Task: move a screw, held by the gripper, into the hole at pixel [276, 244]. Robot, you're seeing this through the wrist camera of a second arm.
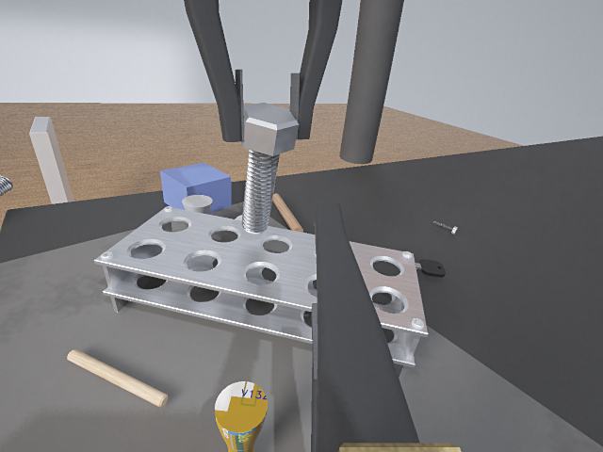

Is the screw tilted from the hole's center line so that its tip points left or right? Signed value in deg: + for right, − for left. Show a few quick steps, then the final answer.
Tip at (254, 225)
50 mm back along its center line: (262, 168)
If it were straight, that would be at (256, 162)
The difference has a component of 6.4 px right
At about 1.52 px/mm, that's 6.4 / 1.52 = 4.2 mm
Its back end leans asin(4.2 / 50) = 5° that way, so its tip points left
Answer: -5
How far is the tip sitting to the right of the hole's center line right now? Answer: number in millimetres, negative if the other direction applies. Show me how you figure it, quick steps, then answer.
Tip at (254, 225), hole at (276, 244)
Gap along the axis ≈ 12.5 mm
Pushed straight in, it lands at (254, 239)
Its miss has a component of 22.3 px left
Scale that way ≈ 1.31 px/mm
Offset = 22.3 / 1.31 = 17.0 mm
Answer: -17.0
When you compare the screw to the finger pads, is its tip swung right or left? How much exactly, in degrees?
0°
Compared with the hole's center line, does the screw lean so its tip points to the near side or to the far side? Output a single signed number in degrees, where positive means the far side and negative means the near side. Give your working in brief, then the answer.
If it were straight, the screw would be seen about 60° from end-on
It's seen about 49° from end-on
Its back end leans 60 - 49 = 11° to the near side, so its tip points to the far side
Answer: 11
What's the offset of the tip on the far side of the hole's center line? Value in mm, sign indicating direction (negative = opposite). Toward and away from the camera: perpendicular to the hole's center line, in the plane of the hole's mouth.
4.4
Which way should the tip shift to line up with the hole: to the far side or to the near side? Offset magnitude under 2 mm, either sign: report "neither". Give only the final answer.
Near side
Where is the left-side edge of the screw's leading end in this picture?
(242, 224)
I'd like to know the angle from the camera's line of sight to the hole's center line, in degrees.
57°
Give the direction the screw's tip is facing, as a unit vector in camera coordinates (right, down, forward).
[-0.19, 0.75, 0.63]
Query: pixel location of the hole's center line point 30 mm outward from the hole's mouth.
(278, 209)
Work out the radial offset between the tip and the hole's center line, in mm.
17.6 mm
